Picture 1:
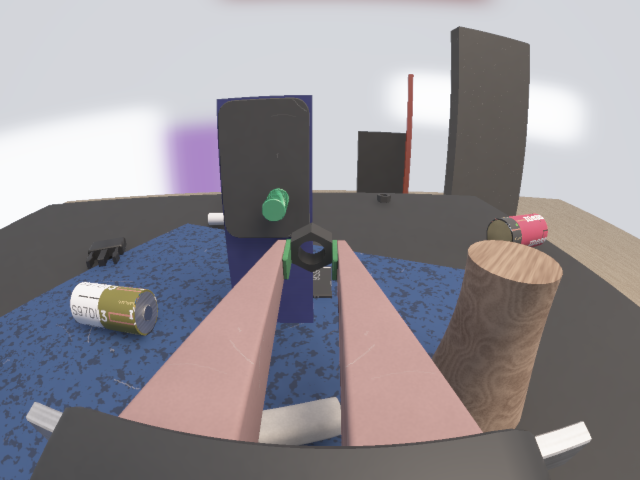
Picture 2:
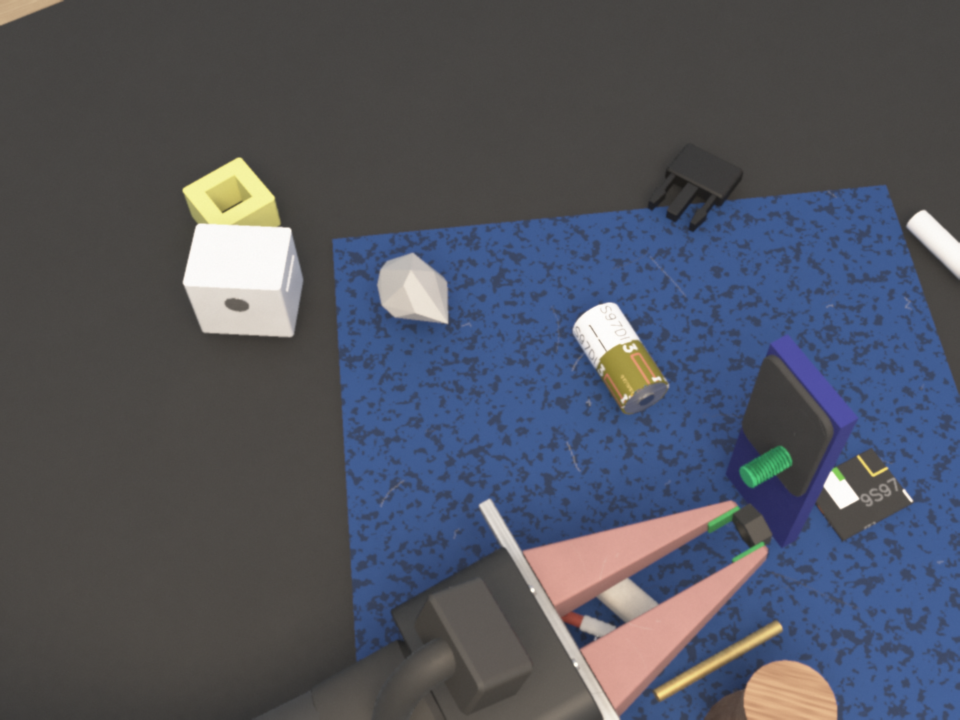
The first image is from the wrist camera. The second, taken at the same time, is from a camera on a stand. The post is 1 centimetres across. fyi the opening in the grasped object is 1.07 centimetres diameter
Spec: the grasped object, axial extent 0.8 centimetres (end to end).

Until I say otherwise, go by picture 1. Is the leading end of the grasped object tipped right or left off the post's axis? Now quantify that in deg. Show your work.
Leading end at (312, 242)
10 mm back along its center line: (311, 255)
If it were straight, that would be at (312, 252)
The difference has a component of 0.1 px left
At about 2.6 px/mm, that's 0.1 / 2.6 = 0.0 mm
Its tail end leans asin(0.0 / 10) = 0° that way
=> 0 degrees
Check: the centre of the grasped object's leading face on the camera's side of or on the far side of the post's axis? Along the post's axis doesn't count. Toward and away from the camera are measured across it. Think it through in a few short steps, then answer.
Picture 1: leading end at (312, 242), post at (273, 210)
Picture 2: leading end at (760, 522), post at (746, 477)
Let g be the gap along the axis, d the offset away from picture 1's camera, and s the offset to the right in picture 1
s ≈ 17.8 mm
In picture 1 it looks 6.0 mm out along the axis: 0.31 g + 0.93 d - 0.21 s = 6.0
In picture 2 it looks 4.5 mm out along the axis: 0.93 g + 0.37 d - 0.04 s = 4.5
Solving: g = 1.7 mm, d = 9.9 mm
=> Far side
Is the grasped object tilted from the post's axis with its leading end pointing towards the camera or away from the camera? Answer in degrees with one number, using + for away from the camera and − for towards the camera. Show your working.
Leading end at (312, 242)
10 mm back along its center line: (311, 255)
If it were straight, that would be at (312, 252)
The difference has a component of 3.2 px away from the camera
At about 2.39 px/mm, that's 3.2 / 2.39 = 1.3 mm
Its tail end leans asin(1.3 / 10) = 7° that way, so its leading end points towards the camera
=> -7
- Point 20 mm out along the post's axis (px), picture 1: (266, 227)
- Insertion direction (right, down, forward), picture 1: [-0.02, -0.37, 0.93]
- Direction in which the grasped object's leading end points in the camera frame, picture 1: [0.01, -0.49, 0.87]
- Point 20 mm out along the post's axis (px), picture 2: (706, 500)
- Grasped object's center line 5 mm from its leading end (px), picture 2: (750, 528)
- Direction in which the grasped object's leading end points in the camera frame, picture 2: [0.87, -0.48, 0.11]
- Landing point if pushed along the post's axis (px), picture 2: (763, 520)
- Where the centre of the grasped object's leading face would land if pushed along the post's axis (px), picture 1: (312, 240)
